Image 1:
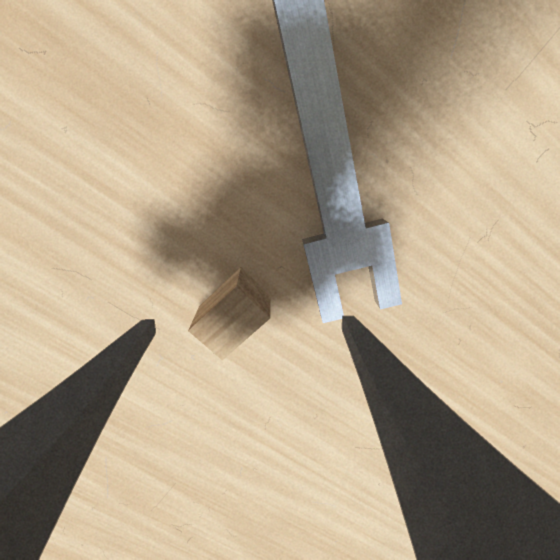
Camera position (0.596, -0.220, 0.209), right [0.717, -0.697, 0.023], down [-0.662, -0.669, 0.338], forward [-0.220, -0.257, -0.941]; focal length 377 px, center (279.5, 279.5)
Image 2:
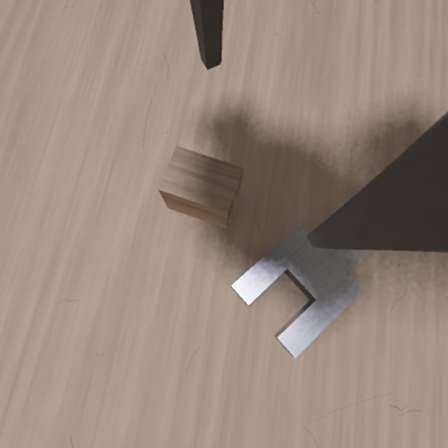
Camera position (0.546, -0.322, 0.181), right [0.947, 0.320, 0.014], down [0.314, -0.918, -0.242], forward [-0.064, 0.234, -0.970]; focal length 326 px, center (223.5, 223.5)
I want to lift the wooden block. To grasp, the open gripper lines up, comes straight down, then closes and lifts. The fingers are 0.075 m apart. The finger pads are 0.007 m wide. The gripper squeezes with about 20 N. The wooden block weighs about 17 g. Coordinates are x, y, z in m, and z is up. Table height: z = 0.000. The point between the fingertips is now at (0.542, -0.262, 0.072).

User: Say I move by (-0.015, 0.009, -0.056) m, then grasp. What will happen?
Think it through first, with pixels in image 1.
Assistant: Open fingertips: (154, 285) and (292, 283)
Their height above the table: 0.016 m
Way in: clear.
The fingers overlap it by 0.016 m from their tips.
They meet a corner or a slope.
That's too steep for friction to hold.
Answer: It slips out as the fingers close.

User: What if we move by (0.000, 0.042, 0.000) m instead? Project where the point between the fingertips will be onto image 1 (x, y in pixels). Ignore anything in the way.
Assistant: (167, 251)

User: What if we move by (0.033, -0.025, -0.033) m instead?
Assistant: (338, 282)

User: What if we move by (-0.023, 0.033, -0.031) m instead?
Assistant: (168, 280)
